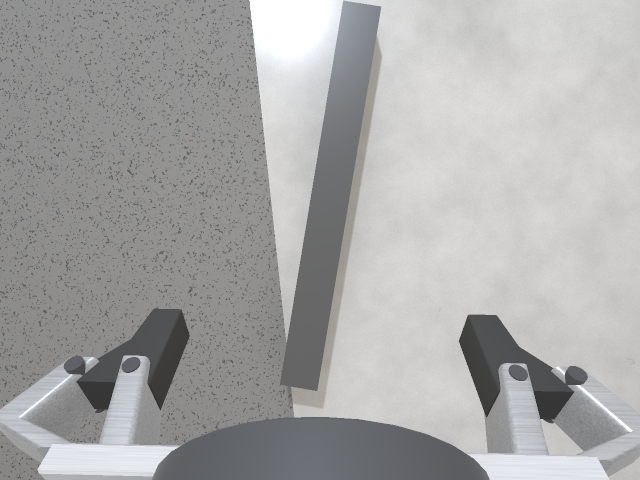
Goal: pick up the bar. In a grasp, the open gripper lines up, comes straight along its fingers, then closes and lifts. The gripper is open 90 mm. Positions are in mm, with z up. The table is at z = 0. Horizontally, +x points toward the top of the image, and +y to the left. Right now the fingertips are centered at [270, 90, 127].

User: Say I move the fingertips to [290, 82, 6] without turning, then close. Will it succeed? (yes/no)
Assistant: yes

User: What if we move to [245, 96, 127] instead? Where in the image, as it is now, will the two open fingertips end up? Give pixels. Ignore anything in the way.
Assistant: [167, 398] and [442, 404]

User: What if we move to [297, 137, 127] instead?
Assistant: [44, 241] and [319, 245]
